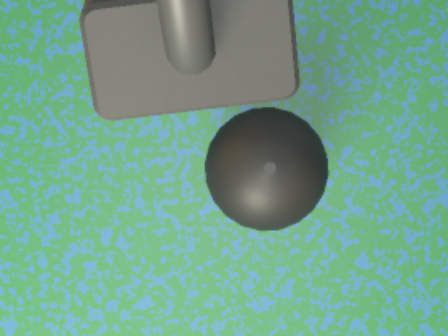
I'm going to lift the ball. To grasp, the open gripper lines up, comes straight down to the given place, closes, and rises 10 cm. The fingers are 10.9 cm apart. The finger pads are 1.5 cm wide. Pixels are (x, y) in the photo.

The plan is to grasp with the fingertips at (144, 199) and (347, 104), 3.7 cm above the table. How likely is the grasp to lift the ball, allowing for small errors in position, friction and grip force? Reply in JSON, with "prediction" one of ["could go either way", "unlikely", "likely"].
{"prediction": "could go either way"}
